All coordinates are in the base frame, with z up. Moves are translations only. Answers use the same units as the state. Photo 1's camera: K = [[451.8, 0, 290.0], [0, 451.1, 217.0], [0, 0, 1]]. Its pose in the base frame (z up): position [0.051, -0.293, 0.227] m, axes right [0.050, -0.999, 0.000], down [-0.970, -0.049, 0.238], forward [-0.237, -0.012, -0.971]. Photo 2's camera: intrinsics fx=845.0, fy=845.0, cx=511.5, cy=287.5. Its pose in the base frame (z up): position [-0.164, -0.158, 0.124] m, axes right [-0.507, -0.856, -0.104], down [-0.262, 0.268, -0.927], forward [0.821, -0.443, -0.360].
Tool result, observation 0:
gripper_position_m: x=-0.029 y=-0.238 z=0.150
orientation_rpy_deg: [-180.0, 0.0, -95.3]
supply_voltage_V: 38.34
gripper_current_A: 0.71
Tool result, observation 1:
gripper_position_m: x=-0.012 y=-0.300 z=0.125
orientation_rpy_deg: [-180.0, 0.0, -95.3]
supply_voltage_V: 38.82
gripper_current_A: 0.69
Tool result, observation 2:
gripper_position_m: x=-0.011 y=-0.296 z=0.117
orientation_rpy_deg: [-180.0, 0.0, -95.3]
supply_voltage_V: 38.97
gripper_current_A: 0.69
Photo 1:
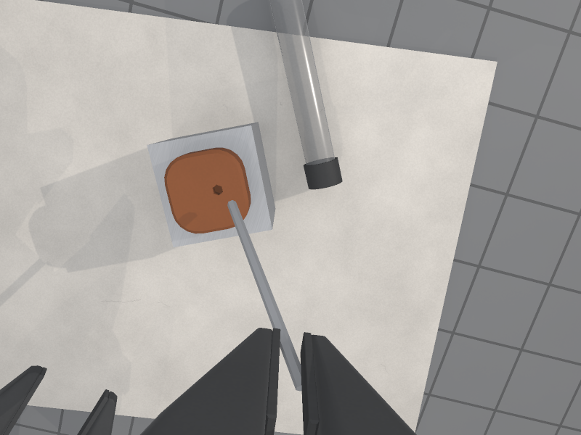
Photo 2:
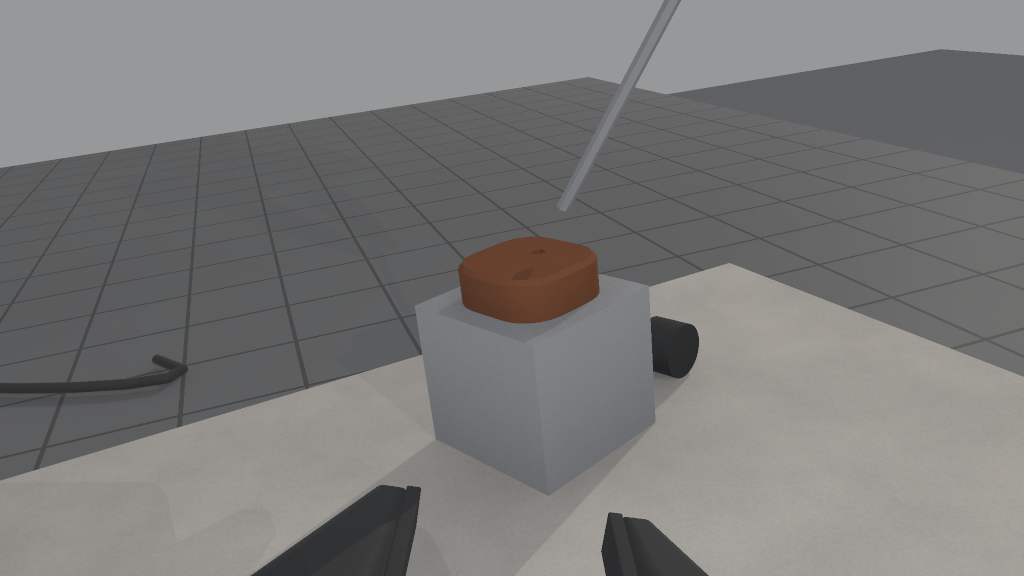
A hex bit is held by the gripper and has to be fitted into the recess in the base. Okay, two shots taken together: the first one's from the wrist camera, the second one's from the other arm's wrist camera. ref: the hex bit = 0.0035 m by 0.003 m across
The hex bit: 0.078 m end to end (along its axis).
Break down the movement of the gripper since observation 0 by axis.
x=0.018 y=-0.058 z=-0.033
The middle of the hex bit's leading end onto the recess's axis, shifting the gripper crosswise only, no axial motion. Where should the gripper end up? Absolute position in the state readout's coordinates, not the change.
x=-0.008 y=-0.289 z=0.117
